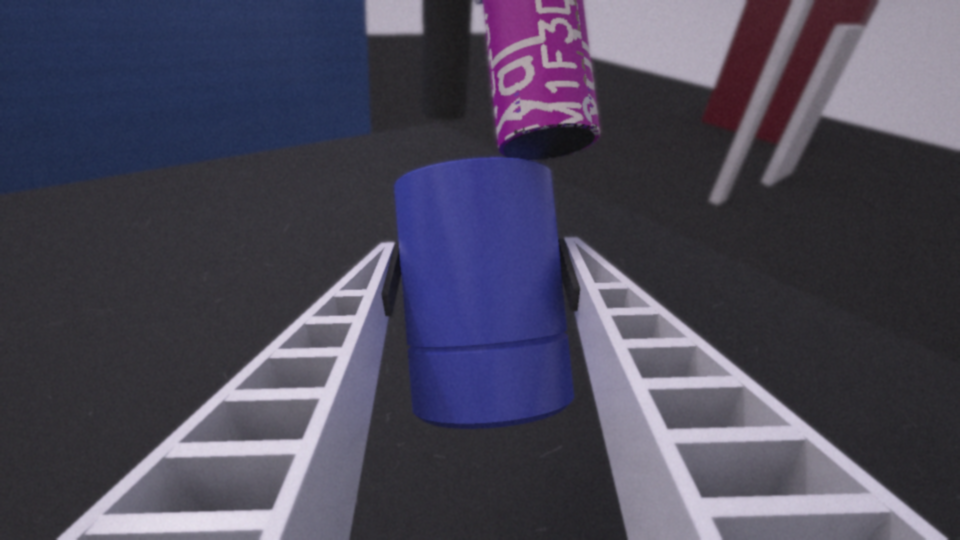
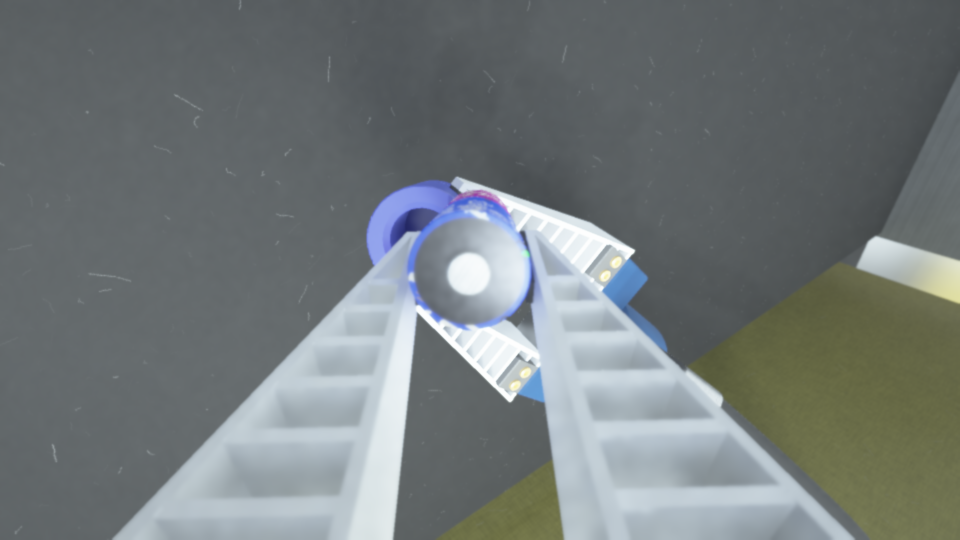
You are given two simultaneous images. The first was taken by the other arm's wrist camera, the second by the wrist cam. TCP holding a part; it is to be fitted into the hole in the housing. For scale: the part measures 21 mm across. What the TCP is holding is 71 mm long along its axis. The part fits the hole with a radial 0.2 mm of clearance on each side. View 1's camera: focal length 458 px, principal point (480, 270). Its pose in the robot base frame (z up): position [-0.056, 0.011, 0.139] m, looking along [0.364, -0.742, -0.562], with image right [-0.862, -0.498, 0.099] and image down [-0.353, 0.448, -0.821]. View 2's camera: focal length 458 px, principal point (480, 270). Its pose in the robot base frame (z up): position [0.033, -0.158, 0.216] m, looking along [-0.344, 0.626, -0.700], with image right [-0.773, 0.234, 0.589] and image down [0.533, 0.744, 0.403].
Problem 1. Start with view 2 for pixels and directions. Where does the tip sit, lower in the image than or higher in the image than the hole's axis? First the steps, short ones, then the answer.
Tip at (477, 222), hole at (421, 241)
Gap along the axis ≈ 3.5 mm
Pushed straight in, it lands at (477, 221)
Its miss has a component of 19.7 px toward the top of the picture
Scale that way ≈ 3.04 px/mm
Offset = 19.7 / 3.04 = 6.5 mm
=> higher

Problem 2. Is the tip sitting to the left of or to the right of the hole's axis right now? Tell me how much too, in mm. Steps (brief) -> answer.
Tip at (477, 222), hole at (421, 241)
Gap along the axis ≈ 3.5 mm
Pushed straight in, it lands at (477, 221)
Its miss has a component of 56.3 px to the right
Scale that way ≈ 3.06 px/mm
Offset = 56.3 / 3.06 = 18.4 mm
=> 18.4 mm right

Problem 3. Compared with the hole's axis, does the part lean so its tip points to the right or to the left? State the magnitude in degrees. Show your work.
Tip at (477, 222)
50 mm back along its center line: (472, 251)
If it were straight, that would be at (477, 251)
The difference has a component of 4.6 px to the left
At about 4.72 px/mm, that's 4.6 / 4.72 = 1.0 mm
Its tail end leans asin(1.0 / 50) = 1° that way, so its tip points to the right
=> 1° right
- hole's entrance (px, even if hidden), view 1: (472, 181)
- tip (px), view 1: (548, 145)
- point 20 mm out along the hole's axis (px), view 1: (465, 97)
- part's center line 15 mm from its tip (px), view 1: (540, 76)
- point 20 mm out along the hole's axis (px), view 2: (413, 252)
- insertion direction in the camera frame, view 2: [0.00, -0.22, 0.97]
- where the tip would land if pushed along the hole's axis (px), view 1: (550, 161)

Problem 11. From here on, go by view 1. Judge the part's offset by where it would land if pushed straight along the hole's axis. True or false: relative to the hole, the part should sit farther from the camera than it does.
True

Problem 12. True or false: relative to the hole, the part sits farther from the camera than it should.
False
